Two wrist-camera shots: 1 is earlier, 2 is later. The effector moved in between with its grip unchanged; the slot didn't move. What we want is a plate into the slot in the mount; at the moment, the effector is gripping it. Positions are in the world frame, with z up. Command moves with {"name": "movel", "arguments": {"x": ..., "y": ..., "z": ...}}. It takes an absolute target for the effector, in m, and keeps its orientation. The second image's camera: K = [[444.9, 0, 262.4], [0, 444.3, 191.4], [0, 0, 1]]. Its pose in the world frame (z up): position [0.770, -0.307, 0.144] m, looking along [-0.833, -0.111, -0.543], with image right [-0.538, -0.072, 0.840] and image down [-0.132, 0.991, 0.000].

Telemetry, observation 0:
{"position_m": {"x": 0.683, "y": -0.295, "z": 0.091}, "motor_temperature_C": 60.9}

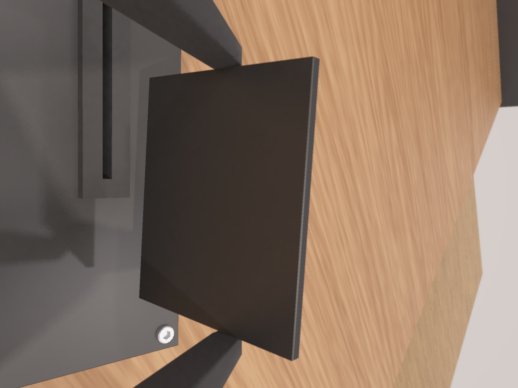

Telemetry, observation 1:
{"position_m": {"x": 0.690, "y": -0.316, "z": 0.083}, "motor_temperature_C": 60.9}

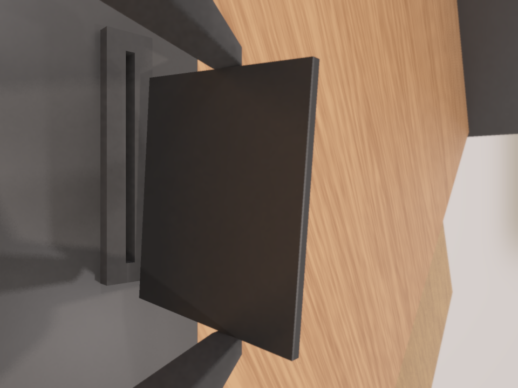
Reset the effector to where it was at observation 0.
{"name": "movel", "arguments": {"x": 0.683, "y": -0.295, "z": 0.091}}
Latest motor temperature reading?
60.9 C
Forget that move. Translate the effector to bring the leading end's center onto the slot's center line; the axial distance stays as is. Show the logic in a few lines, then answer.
Now at {"x": 0.690, "y": -0.316, "z": 0.083}
Move by {"x": 0.002, "y": -0.009, "z": 0.000}
x: 0.690 + 0.002 = 0.692
y: -0.316 - 0.009 = -0.325
z: 0.083 + 0.000 = 0.083
Final answer: {"name": "movel", "arguments": {"x": 0.692, "y": -0.325, "z": 0.083}}
